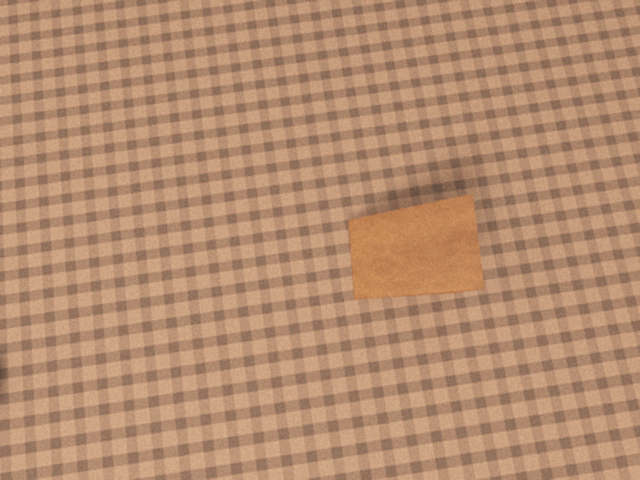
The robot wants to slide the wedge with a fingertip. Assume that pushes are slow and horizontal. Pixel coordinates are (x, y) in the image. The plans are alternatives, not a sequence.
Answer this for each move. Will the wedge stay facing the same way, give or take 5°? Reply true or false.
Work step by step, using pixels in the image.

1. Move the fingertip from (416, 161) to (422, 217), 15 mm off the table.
Center of mass: (421, 252)
Looking along the push, its line passes 1 mm left of the center of mass.
That leaves almost no lever to turn it.
Answer: true

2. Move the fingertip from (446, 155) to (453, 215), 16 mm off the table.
Center of mass: (421, 252)
Looking along the push, its line passes 15 mm left of the center of mass.
Pushing on the left turns it clockwise.
Answer: false

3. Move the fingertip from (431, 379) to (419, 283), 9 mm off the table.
Center of mass: (421, 252)
Looking along the push, its line passes 2 mm left of the center of mass.
That leaves almost no lever to turn it.
Answer: true

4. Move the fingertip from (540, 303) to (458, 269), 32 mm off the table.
Center of mass: (421, 252)
Looking along the push, its line passes 5 mm left of the center of mass.
Pushing on the left turns it clockwise.
Answer: false
